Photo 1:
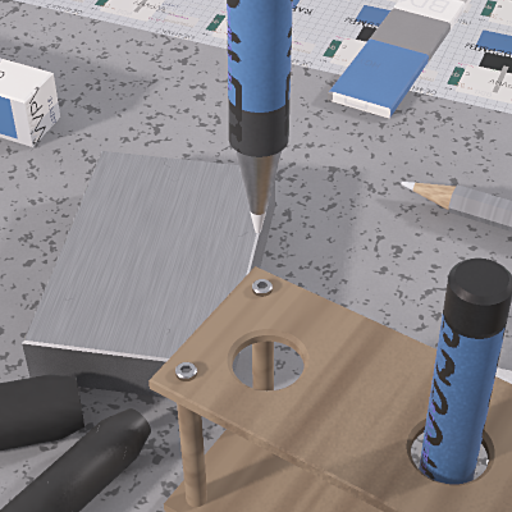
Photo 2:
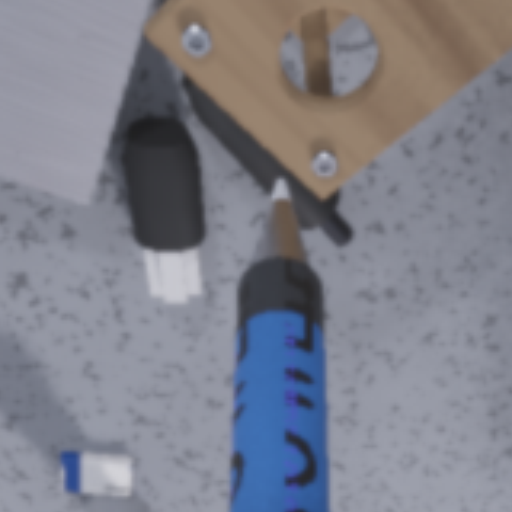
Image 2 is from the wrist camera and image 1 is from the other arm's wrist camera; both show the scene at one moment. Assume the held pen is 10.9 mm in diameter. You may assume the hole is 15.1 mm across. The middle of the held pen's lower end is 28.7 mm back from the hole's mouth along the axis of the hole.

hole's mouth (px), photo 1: (268, 359)
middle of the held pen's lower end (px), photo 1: (258, 231)
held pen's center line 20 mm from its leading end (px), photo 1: (258, 148)
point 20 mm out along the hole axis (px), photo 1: (267, 292)
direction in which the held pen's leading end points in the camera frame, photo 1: [-0.01, 0.72, 0.70]
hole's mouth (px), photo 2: (329, 61)
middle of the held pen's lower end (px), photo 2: (281, 182)
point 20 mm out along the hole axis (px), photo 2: (337, 143)
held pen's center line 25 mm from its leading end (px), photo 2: (280, 307)
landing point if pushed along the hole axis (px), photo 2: (275, 60)
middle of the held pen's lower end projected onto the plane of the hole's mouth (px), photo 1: (259, 330)
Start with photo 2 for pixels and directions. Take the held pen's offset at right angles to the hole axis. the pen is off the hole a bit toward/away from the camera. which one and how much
toward, 0.6 mm
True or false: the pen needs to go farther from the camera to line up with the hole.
True
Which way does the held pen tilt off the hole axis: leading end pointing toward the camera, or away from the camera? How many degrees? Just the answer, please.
away, 1°
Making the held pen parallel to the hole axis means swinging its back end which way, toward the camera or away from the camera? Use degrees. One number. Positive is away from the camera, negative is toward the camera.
1
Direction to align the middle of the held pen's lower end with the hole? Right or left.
right
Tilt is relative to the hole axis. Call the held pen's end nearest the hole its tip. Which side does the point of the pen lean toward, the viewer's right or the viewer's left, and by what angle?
The viewer's right, 2°
